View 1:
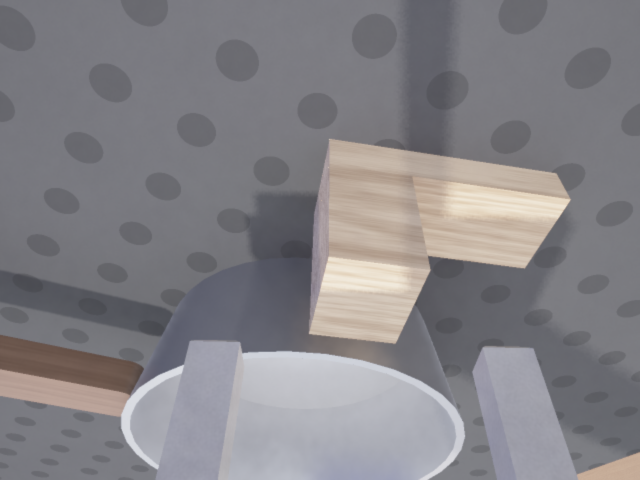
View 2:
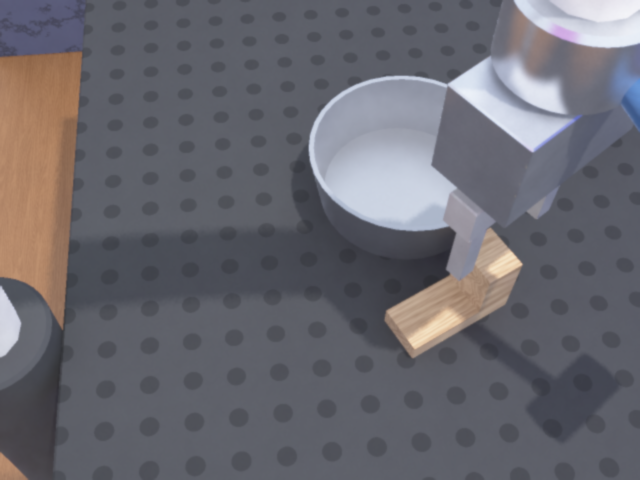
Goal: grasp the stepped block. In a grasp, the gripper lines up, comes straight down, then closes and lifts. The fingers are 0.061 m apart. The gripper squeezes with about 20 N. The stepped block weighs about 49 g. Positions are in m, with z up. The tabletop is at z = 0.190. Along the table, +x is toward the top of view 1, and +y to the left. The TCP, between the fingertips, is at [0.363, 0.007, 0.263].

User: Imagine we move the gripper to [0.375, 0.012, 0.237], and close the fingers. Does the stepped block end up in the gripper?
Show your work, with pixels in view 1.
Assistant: Open fingertips: [233, 247] and [449, 252]
Their height above the table: 0.047 m
Way in: clear.
The fingers overlap it by 0.009 m from their tips.
Width at the pads: 0.027 m
Once gripped, the pads press on it head-on.
Weight: about 49 g
Center of mass: [401, 227], 0.020 m horizontally from the middle of where it's gripped
The pads can hold that.
Answer: Yes.
